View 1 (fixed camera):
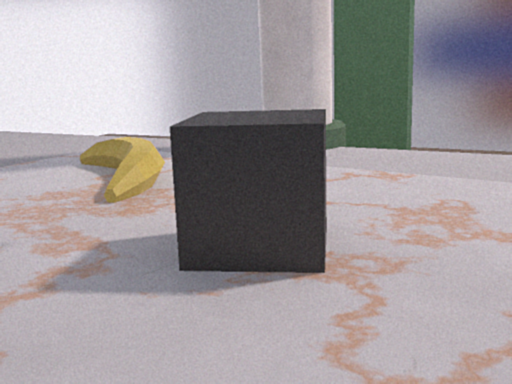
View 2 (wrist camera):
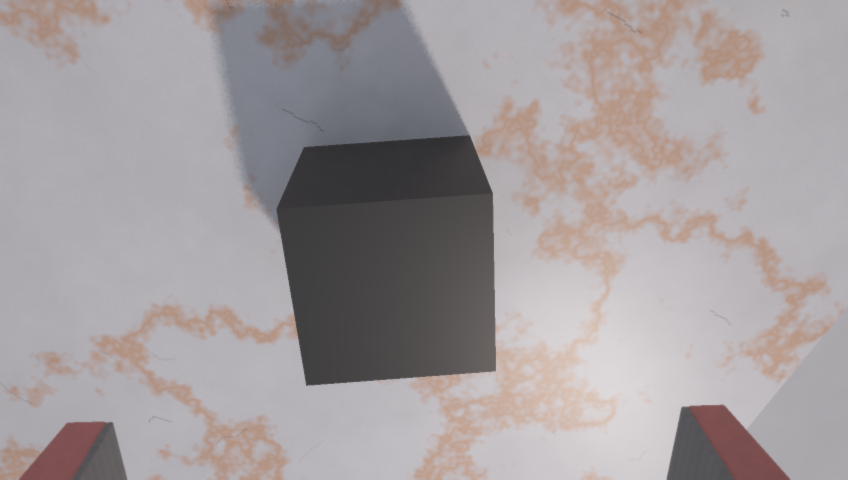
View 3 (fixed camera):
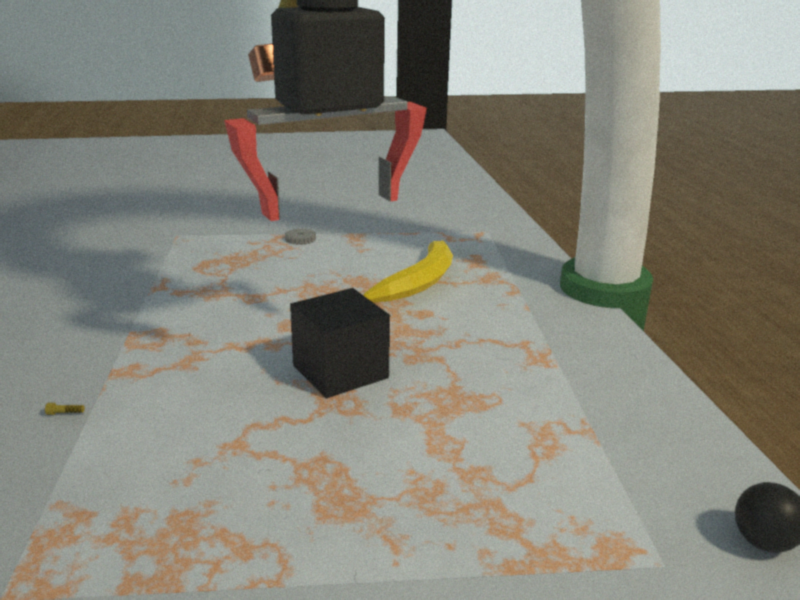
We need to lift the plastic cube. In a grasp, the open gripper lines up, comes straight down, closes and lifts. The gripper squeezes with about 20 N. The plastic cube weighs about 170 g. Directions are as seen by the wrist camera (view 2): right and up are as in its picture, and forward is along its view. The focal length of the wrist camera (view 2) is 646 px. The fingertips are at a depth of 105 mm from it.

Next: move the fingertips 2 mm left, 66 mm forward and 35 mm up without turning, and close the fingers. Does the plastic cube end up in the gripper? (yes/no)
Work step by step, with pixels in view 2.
Open fingertips: (232, 245) and (569, 239)
Their height above the table: 62 mm
Way in: clear.
Between the pads: nothing. They close 5 mm short of it.
Answer: no
